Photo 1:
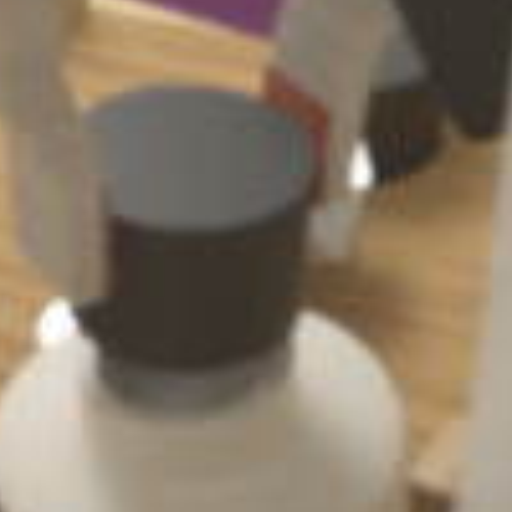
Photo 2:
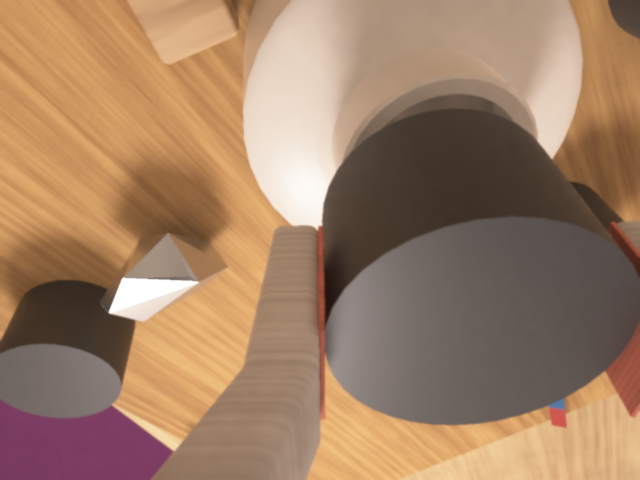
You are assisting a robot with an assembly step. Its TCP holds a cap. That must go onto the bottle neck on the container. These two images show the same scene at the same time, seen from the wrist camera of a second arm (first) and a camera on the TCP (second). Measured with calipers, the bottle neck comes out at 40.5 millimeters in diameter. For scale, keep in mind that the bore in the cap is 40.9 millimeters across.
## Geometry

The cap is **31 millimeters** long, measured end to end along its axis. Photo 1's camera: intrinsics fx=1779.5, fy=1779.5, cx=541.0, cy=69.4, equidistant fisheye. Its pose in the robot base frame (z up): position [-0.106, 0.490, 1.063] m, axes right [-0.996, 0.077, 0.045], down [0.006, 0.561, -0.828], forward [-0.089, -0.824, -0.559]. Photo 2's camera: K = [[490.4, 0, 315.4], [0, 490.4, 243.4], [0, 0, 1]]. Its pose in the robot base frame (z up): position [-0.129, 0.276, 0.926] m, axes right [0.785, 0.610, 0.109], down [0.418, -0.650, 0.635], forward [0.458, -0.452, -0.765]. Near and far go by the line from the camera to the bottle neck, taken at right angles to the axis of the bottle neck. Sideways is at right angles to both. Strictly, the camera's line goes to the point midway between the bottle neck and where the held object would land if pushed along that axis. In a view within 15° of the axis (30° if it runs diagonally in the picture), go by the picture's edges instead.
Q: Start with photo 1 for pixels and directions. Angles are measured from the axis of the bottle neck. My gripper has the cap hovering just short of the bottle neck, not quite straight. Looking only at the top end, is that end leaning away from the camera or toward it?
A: Away from the camera.
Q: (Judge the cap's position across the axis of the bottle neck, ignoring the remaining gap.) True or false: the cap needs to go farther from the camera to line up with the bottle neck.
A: False
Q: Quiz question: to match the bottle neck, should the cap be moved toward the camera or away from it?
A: Toward it
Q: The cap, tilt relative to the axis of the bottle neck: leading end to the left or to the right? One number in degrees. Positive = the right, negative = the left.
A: -5.9
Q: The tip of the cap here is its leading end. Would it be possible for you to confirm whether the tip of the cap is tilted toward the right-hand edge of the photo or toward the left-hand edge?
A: It is tilted toward the left-hand edge.
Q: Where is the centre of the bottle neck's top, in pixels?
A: [184, 350]
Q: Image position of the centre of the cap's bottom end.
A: [183, 294]
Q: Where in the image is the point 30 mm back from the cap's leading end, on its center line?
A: [187, 154]
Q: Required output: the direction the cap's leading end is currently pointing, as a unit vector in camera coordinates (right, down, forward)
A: [-0.14, 0.85, 0.50]
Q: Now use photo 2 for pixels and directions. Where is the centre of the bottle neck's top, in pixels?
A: [439, 173]
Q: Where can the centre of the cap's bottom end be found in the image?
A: [435, 216]
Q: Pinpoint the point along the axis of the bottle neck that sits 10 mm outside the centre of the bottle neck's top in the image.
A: [456, 201]
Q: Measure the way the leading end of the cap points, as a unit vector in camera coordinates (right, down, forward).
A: [0.00, -0.63, 0.78]
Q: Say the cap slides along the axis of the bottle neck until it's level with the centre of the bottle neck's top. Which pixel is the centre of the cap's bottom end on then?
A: [422, 189]
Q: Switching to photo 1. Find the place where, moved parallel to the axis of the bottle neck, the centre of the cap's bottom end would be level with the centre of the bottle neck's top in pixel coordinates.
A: [188, 333]
